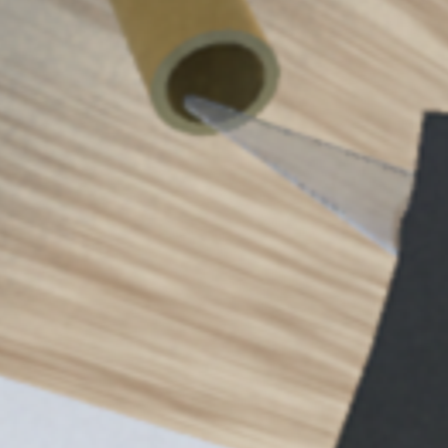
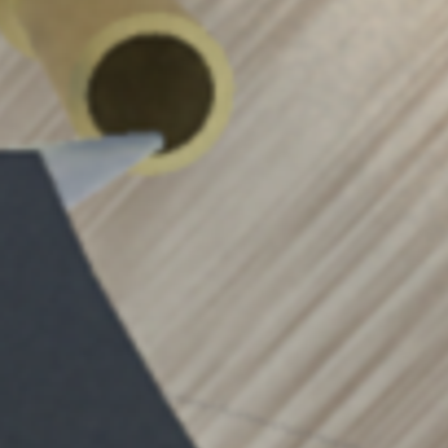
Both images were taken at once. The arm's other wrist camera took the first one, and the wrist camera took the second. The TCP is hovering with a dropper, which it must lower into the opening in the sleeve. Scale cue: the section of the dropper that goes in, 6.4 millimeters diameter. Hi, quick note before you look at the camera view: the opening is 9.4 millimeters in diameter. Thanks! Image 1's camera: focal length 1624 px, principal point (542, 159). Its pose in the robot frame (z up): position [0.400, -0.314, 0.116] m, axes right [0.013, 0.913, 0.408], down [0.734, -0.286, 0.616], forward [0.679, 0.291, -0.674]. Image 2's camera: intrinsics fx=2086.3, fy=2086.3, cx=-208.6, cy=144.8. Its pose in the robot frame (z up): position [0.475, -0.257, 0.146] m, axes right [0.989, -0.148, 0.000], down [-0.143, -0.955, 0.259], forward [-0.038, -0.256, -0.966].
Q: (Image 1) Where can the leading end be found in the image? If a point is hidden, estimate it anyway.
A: (190, 102)
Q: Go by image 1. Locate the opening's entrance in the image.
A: (216, 83)
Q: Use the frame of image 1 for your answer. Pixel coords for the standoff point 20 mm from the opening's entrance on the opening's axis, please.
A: (281, 223)
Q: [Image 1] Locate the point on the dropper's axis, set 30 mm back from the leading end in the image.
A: (343, 180)
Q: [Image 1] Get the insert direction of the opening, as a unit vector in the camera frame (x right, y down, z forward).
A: [-0.41, -0.62, 0.67]
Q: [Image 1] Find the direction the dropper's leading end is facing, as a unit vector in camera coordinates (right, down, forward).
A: [-0.56, -0.23, 0.80]
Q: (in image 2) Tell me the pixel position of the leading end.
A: (154, 141)
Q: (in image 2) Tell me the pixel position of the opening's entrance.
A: (150, 94)
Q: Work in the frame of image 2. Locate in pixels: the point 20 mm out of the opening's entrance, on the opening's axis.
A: (203, 169)
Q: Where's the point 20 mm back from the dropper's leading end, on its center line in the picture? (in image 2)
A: (78, 168)
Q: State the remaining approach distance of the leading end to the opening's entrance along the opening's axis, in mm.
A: 2.2 mm
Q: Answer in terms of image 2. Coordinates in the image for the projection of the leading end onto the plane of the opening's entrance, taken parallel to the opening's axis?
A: (149, 133)
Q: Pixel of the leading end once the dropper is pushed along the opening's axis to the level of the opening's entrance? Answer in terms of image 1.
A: (184, 88)
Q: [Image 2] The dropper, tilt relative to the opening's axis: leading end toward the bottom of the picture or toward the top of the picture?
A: Down
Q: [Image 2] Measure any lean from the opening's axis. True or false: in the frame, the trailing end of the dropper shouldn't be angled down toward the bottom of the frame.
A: False
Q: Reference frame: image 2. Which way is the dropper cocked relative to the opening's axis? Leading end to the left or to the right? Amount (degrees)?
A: Right, 23°
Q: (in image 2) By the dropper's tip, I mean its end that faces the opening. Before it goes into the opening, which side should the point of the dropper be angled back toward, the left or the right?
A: It should be angled back toward the left.
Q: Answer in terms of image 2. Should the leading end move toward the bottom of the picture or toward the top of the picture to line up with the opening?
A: Up
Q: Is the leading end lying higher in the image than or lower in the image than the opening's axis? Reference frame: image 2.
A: Lower
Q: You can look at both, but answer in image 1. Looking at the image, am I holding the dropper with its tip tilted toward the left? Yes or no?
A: Yes
